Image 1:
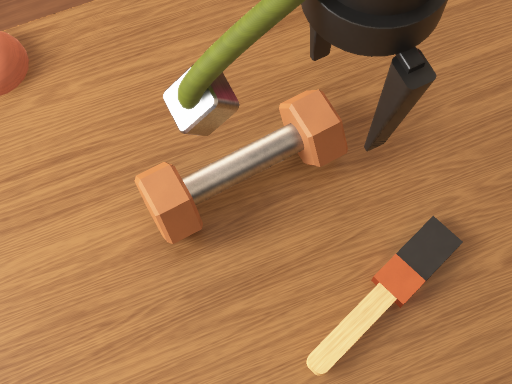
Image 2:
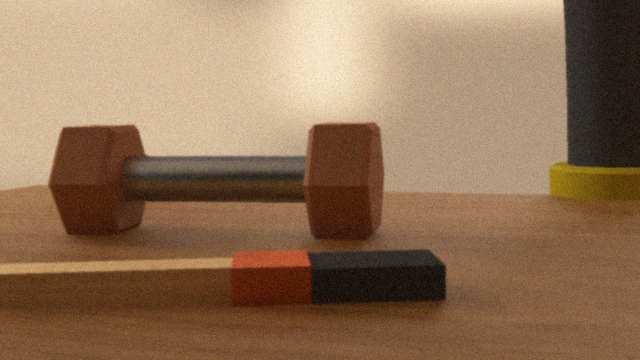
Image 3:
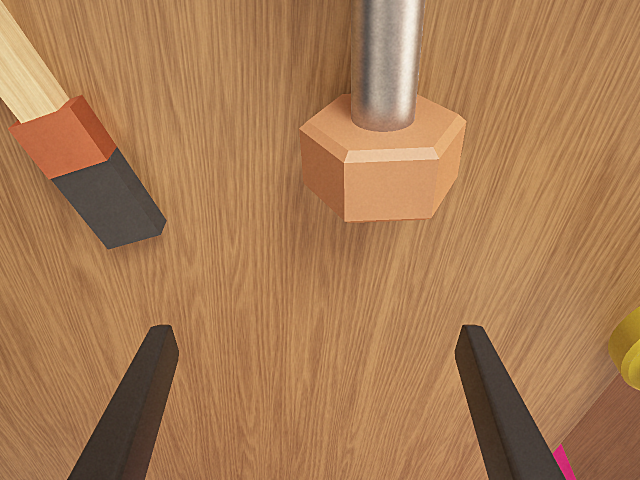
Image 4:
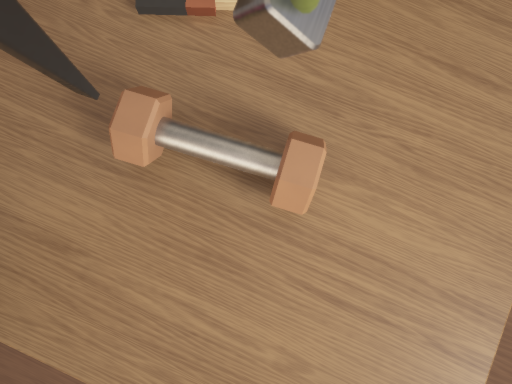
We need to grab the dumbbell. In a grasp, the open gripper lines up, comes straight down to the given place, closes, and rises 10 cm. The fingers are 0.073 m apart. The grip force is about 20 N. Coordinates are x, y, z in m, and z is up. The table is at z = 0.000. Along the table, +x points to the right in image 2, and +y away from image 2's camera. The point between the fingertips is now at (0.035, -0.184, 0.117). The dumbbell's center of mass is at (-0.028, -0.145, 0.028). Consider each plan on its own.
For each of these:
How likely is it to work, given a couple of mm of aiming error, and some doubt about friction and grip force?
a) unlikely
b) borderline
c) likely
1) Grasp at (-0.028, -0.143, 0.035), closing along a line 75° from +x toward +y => a
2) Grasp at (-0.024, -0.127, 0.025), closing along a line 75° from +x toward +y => c
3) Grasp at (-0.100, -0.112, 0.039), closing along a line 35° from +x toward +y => a
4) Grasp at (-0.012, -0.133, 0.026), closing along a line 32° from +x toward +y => a
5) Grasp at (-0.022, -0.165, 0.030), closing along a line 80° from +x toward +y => b
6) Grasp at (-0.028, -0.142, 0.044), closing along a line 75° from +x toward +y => a
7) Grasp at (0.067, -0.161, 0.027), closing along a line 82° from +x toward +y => a
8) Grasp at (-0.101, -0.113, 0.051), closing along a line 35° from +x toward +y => a
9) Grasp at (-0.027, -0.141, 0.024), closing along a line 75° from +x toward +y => c
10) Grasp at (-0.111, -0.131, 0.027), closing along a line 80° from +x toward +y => a
